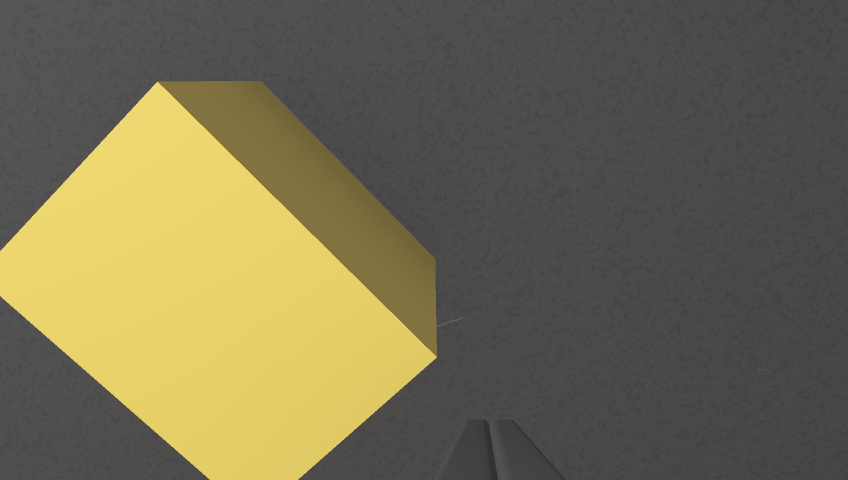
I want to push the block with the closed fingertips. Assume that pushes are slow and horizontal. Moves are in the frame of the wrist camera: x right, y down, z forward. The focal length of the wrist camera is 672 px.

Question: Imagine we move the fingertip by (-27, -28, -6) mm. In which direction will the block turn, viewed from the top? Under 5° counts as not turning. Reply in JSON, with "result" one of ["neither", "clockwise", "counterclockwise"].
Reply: {"result": "counterclockwise"}

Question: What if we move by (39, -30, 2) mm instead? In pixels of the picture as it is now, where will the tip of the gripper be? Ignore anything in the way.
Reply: (701, 266)

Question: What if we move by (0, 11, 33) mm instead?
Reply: (475, 439)

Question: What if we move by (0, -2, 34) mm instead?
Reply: (474, 379)

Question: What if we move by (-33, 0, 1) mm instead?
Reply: (307, 430)

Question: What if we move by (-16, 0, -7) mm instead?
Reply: (397, 443)

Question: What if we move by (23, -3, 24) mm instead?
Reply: (586, 386)

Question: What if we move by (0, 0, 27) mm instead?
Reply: (477, 397)
